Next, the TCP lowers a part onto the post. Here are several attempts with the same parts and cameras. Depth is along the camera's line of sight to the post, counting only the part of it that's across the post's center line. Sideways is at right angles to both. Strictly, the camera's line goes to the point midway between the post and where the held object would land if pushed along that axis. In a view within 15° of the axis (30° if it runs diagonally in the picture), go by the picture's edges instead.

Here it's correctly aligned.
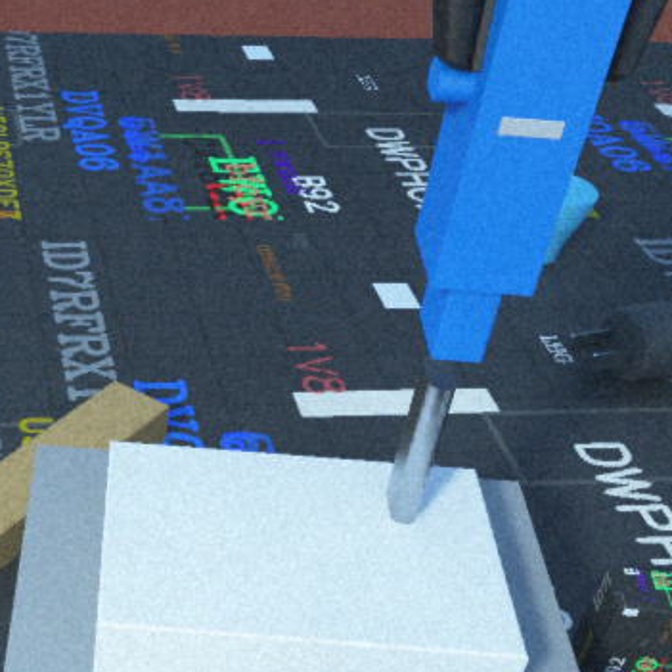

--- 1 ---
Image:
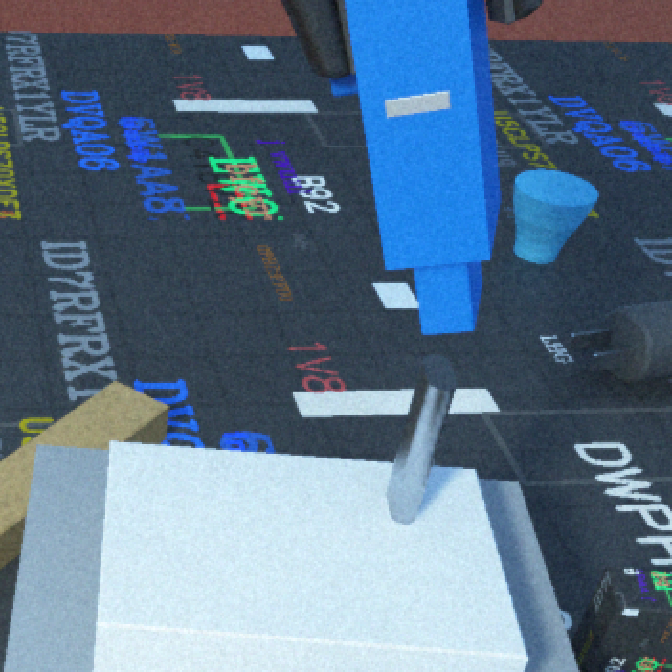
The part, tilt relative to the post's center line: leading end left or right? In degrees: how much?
right, 19.0 deg
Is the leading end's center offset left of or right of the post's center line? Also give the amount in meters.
left, 0.0009 m
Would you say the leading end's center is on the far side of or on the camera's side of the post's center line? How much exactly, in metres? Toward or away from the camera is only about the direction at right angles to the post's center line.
far side, 0.0022 m

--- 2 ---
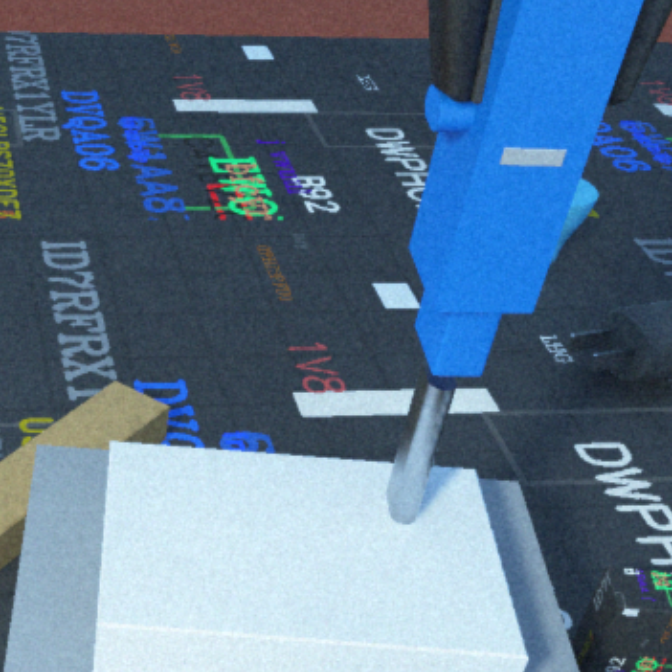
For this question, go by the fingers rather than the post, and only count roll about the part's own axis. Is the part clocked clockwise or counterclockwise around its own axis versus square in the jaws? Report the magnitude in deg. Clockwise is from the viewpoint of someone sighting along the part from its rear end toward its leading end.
0.0 deg
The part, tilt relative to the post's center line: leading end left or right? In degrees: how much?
left, 0.5 deg
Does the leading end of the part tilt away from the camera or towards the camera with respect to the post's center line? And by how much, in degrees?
away, 3.4 deg
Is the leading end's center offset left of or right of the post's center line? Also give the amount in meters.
right, 0.0002 m
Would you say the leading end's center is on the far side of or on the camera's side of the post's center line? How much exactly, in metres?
far side, 0.0003 m

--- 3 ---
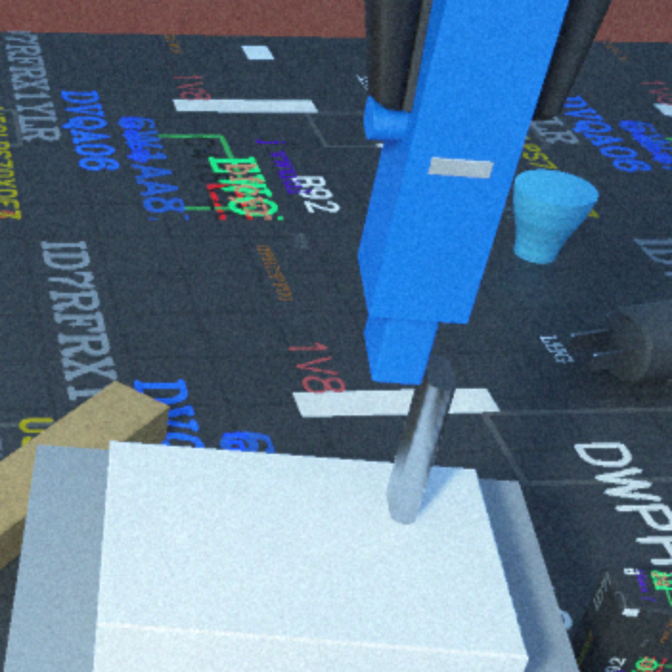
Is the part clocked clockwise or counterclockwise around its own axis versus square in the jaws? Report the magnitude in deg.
0.0 deg
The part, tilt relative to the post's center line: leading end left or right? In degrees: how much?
left, 0.6 deg
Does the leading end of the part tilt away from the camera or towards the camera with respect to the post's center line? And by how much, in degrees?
away, 2.3 deg
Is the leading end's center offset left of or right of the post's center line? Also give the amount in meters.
left, 0.0098 m
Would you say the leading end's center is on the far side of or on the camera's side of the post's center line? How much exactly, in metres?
far side, 0.0002 m

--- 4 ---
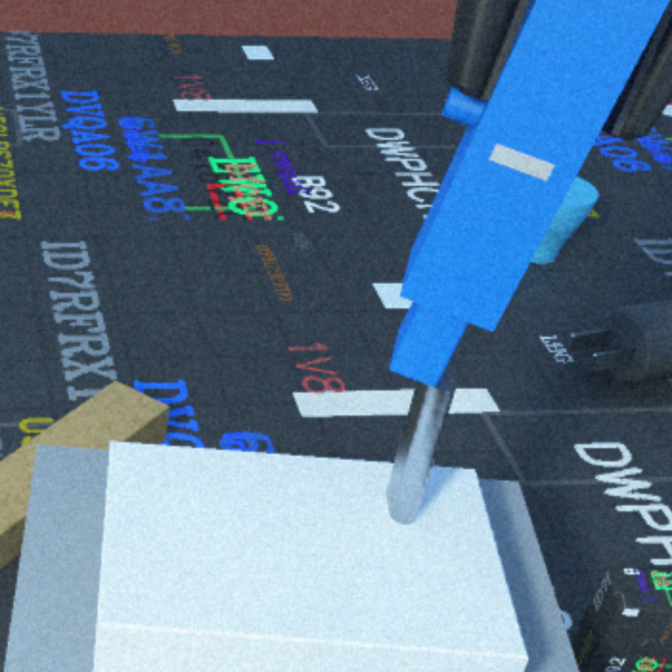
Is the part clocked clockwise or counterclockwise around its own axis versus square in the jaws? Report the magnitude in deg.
clockwise, 14.5 deg
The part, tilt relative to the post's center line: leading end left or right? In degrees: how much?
left, 9.9 deg
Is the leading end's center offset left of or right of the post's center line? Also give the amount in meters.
left, 0.0051 m
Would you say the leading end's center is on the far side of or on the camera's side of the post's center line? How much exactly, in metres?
far side, 0.0007 m

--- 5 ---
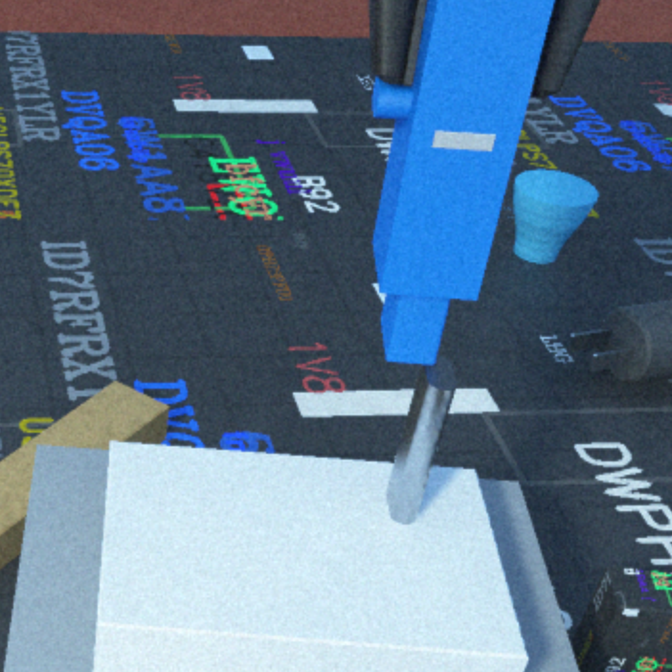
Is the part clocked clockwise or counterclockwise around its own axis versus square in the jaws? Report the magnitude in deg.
0.0 deg
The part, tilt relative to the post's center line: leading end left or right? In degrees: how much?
right, 2.1 deg
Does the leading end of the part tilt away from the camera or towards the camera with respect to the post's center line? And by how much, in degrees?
towards, 0.6 deg
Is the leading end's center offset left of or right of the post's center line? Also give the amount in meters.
left, 0.0079 m
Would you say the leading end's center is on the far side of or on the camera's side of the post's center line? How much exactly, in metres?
far side, 0.0079 m

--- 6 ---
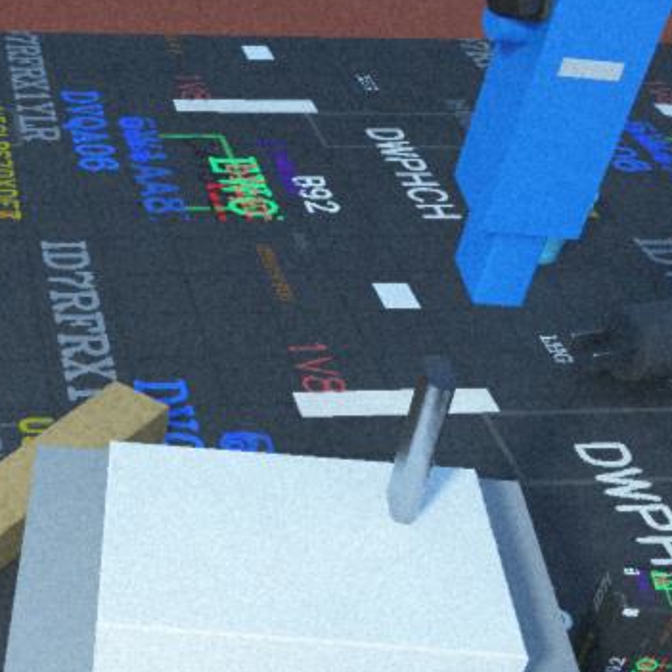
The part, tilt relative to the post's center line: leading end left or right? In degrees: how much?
left, 2.5 deg
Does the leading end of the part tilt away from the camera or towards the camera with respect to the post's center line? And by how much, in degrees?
away, 1.0 deg
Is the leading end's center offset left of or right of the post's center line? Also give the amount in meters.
right, 0.0039 m
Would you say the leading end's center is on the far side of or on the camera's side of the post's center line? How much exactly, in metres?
far side, 0.0107 m

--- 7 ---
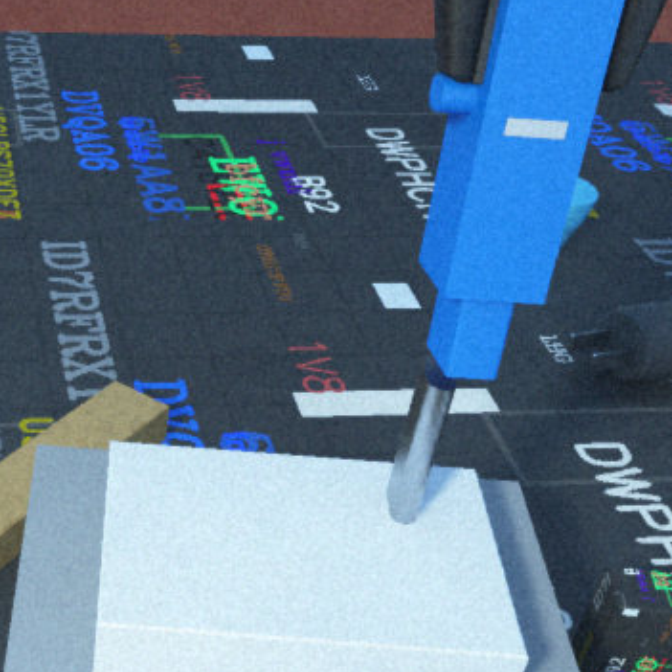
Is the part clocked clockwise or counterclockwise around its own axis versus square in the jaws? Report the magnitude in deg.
0.0 deg
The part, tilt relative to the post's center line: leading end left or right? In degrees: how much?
right, 3.4 deg
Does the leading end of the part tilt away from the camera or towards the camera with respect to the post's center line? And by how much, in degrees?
towards, 10.3 deg
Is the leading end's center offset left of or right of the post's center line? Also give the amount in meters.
right, 0.0033 m
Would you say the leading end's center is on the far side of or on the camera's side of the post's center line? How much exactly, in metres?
camera's side, 0.0017 m
